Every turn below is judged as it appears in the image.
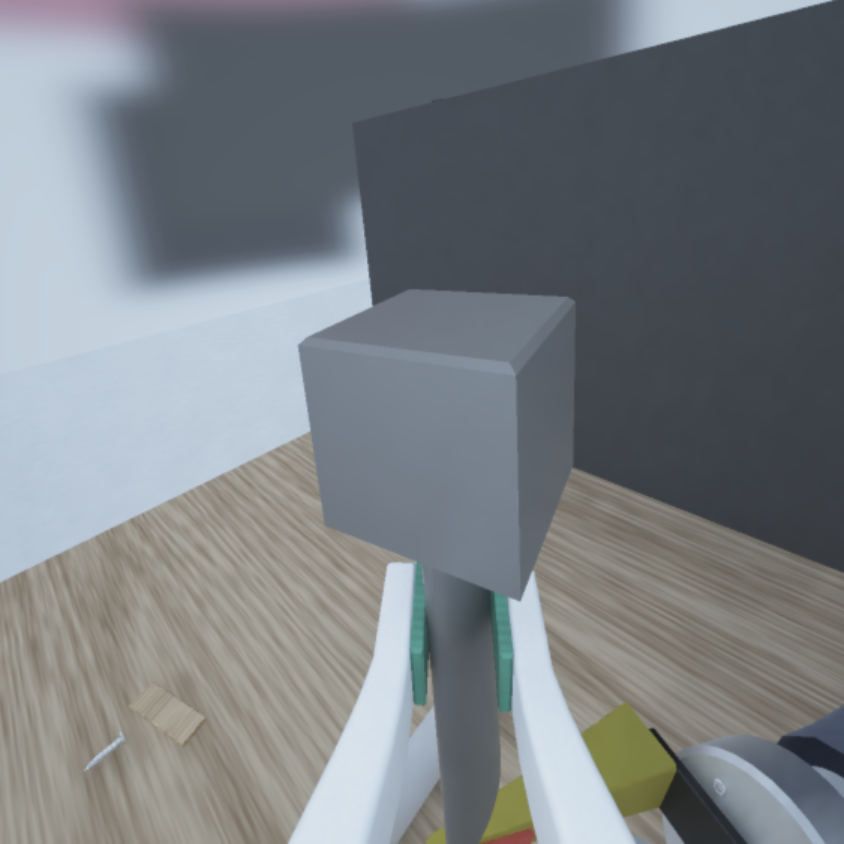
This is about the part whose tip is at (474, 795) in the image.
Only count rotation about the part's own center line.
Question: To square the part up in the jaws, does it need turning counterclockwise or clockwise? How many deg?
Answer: 25° counterclockwise
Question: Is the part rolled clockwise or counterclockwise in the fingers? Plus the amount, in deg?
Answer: 25° clockwise
